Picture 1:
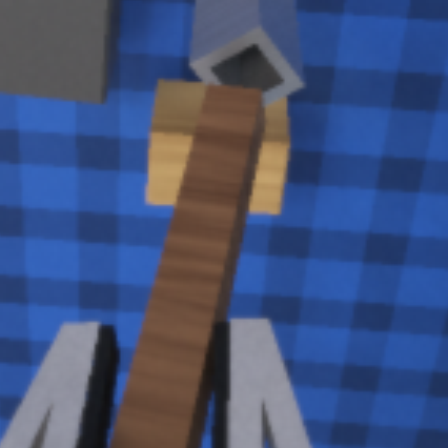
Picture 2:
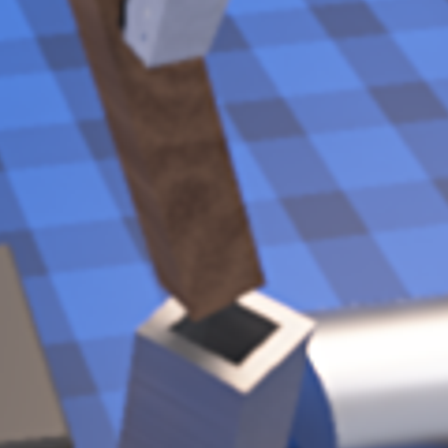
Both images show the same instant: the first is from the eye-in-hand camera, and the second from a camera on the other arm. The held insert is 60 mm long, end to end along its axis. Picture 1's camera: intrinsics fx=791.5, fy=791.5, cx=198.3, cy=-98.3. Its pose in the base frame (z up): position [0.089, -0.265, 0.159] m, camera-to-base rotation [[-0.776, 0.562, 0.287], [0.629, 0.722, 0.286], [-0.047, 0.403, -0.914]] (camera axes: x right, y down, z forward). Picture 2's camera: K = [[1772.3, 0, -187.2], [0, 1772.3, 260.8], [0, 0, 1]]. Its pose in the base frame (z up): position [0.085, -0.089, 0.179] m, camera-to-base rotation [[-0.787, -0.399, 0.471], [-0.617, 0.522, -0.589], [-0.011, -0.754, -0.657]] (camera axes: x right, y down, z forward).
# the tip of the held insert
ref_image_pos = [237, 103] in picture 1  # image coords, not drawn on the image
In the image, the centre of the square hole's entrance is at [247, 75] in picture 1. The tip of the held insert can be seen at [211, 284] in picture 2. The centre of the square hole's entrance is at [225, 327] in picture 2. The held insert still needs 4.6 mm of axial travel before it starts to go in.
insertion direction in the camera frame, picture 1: [0.05, -0.40, 0.91]
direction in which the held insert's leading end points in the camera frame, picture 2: [0.35, 0.78, 0.52]
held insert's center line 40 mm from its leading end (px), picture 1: [162, 421]
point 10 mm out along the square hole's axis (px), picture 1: [248, 120]
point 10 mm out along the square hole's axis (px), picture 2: [241, 247]

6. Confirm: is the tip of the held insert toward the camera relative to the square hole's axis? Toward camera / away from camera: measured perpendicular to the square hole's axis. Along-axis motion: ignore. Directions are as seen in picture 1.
no

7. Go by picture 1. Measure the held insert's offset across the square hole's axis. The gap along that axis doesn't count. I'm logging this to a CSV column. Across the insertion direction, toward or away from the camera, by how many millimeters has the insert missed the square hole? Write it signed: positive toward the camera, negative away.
-1.4
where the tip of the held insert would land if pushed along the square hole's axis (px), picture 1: [237, 83]

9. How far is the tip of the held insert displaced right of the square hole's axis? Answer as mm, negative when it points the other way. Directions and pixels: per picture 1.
-1.4

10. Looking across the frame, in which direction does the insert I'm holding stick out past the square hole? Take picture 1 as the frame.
To the left.

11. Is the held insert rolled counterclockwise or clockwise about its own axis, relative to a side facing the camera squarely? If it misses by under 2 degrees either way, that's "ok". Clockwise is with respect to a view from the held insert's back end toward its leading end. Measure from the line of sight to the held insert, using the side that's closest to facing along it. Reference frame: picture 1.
counterclockwise

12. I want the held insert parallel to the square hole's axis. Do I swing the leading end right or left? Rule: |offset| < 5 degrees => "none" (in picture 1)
left

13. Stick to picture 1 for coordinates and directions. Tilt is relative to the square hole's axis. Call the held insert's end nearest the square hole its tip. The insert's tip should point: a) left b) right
a
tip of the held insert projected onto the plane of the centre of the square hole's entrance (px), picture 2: [205, 319]

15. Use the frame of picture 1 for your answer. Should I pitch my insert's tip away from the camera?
Yes.

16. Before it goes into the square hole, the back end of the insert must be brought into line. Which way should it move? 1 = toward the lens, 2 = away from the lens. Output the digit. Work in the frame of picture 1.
1

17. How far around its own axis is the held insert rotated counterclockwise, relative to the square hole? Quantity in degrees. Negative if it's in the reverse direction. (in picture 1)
-29

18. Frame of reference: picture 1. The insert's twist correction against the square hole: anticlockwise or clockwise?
The twist correction is anticlockwise.
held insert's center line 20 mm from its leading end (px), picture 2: [159, 109]
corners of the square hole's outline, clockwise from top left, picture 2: [166, 329], [213, 287], [284, 325], [238, 368]

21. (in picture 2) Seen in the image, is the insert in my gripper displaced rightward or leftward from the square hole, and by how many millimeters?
Leftward, 2.0 mm
